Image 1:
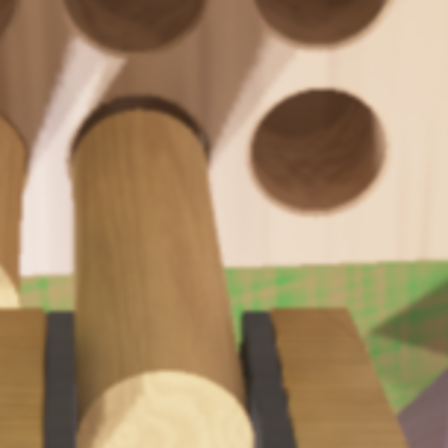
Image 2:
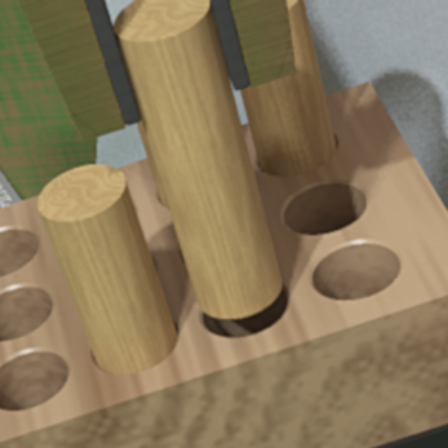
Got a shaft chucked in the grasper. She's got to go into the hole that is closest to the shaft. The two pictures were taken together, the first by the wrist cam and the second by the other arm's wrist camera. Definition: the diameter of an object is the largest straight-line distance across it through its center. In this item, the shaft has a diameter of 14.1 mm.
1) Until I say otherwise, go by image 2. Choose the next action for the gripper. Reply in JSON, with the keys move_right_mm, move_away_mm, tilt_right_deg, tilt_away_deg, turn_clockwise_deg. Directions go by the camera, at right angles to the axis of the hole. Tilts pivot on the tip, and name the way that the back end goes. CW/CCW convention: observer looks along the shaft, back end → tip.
{"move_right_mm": 0.0, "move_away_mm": -0.1, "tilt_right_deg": 0, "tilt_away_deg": 0, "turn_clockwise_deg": 0}
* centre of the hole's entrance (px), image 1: (138, 159)
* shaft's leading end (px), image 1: (139, 172)
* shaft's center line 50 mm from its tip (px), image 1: (163, 434)
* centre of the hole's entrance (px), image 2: (244, 306)
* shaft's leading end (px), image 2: (239, 290)
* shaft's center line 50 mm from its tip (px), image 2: (164, 25)
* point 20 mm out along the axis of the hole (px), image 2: (216, 210)
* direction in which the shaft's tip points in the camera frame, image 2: [0.30, 0.70, 0.64]
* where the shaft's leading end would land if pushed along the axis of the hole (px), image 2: (243, 306)
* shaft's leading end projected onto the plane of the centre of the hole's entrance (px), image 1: (138, 158)
